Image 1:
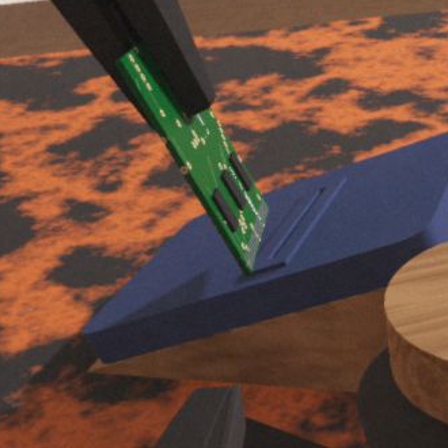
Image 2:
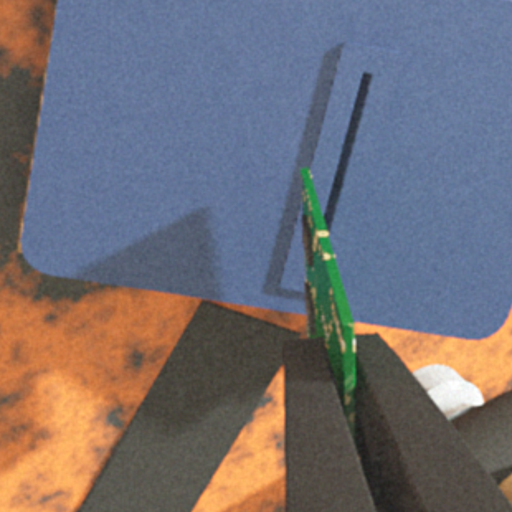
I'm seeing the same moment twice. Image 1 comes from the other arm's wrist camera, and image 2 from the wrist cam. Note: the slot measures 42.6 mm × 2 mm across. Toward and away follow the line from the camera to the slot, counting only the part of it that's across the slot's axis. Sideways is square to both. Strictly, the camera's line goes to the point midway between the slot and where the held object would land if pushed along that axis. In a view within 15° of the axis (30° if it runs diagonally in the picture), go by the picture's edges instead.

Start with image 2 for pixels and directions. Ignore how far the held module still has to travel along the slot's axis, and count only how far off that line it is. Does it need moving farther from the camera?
No.

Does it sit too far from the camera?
Yes.

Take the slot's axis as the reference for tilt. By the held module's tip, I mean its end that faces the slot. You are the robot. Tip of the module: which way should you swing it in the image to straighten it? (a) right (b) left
b

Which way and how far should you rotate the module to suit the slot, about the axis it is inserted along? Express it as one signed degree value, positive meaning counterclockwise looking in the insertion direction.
-16.2°

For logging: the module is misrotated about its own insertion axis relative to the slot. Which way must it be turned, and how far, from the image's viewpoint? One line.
clockwise 16.2 degrees

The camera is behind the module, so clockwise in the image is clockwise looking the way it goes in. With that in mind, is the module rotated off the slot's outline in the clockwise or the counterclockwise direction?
It's rotated off in the counterclockwise direction.

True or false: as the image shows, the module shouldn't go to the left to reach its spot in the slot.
True
